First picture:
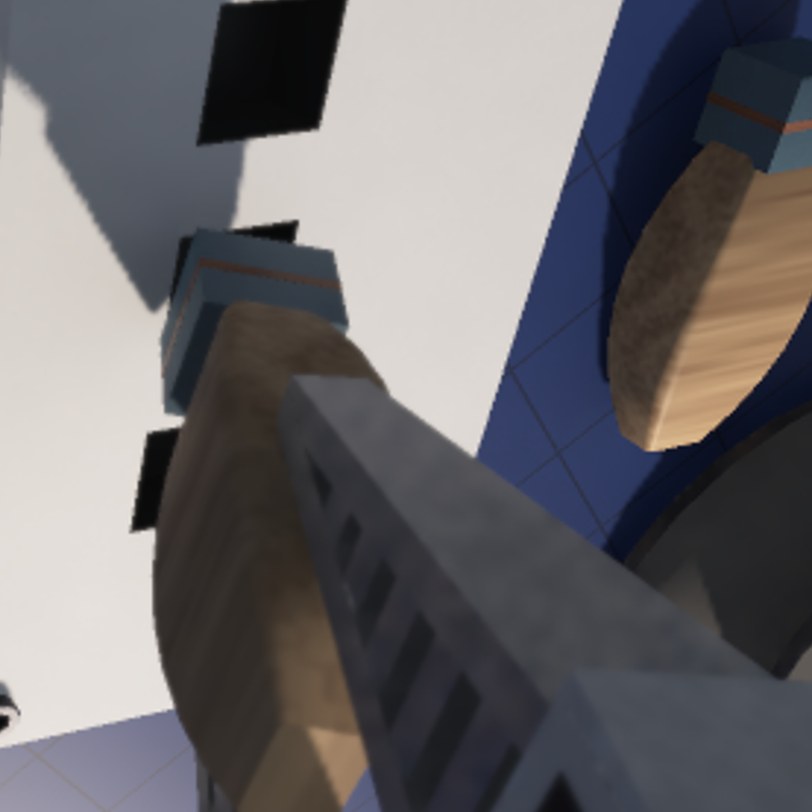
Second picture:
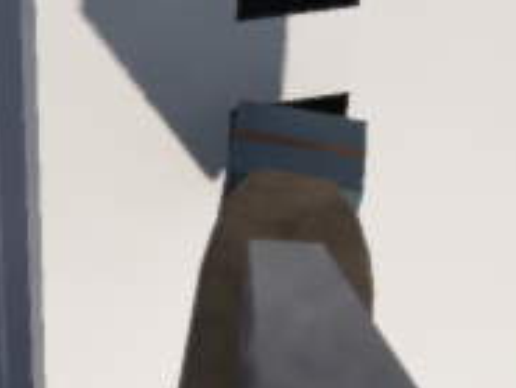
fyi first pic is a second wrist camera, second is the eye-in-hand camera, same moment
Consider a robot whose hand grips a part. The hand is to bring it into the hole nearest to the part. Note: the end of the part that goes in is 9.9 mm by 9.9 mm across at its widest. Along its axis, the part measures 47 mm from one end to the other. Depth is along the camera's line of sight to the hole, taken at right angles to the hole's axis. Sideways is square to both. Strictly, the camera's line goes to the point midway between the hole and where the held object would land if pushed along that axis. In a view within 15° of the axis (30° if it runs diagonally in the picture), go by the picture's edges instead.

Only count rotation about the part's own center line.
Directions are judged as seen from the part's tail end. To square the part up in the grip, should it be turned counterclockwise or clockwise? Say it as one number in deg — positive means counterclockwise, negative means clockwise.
2.9
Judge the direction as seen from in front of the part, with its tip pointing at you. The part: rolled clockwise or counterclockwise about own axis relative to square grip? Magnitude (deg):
2.9° counterclockwise
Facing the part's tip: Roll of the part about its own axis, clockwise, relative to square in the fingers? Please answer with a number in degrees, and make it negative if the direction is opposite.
-2.9
